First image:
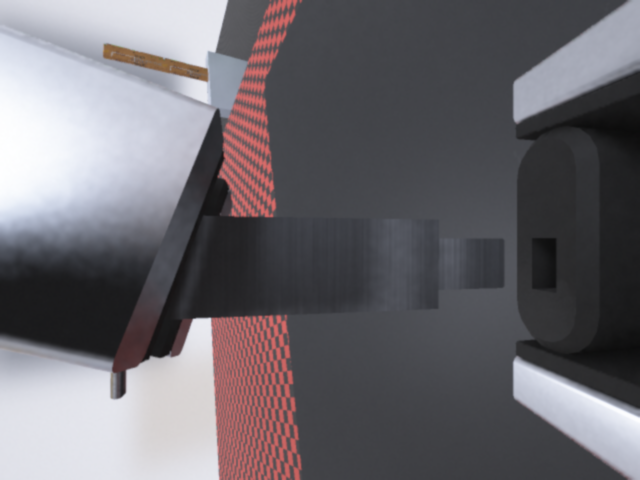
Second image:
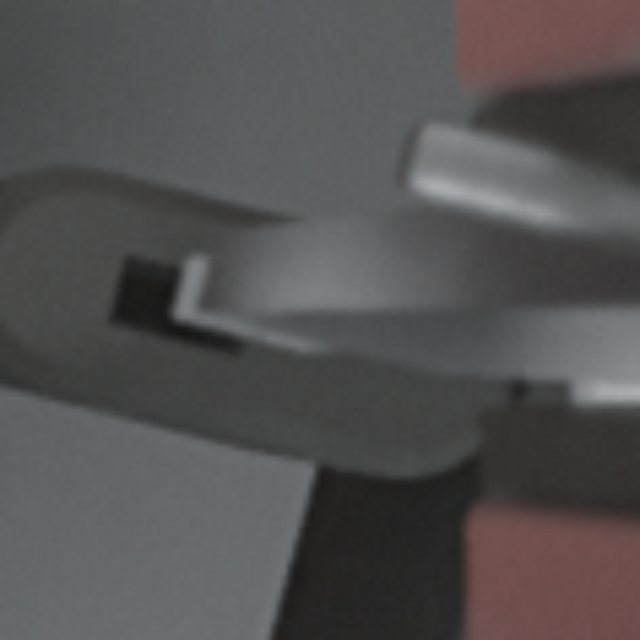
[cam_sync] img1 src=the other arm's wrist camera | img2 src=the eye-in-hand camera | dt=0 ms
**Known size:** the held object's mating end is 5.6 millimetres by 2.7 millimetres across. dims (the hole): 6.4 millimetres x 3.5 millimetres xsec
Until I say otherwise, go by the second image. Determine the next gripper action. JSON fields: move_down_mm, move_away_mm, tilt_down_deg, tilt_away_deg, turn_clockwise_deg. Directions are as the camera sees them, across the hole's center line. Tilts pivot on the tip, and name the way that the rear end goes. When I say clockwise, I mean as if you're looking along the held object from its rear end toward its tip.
{"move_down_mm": 0.1, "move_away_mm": -0.3, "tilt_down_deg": 0, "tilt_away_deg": 0, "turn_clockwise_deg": 0}

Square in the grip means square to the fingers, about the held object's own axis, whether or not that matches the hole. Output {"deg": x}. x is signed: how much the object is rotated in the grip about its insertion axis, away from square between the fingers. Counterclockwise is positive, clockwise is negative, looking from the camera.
{"deg": -15}
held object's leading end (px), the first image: (496, 262)
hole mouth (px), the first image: (543, 264)
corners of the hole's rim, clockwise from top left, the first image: (532, 238), (556, 238), (556, 293), (532, 288)
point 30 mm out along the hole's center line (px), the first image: (299, 268)
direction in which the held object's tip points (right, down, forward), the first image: [0.98, 0.00, 0.20]
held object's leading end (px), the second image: (241, 303)
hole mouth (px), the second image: (182, 305)
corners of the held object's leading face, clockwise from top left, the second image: (186, 258), (311, 289), (296, 348), (171, 316)
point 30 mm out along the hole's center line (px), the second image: (517, 301)
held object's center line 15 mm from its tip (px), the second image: (402, 300)
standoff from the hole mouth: 6 mm
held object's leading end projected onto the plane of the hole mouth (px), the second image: (189, 304)
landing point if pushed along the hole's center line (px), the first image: (542, 261)
